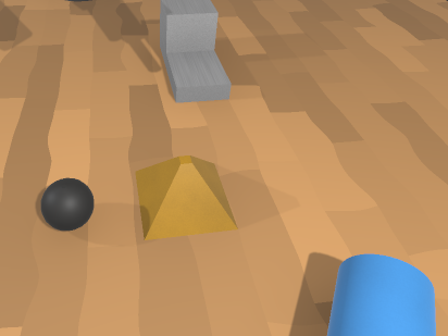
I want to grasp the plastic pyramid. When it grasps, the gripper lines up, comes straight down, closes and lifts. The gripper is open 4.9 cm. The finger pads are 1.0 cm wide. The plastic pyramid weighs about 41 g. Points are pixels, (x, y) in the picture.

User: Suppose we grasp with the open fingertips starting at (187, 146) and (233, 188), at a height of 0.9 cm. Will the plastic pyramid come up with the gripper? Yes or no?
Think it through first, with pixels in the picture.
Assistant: Way in: clear.
The fingers overlap it by 0.7 cm from their tips.
They meet a corner or a slope.
That's too steep for friction to hold.
Answer: No
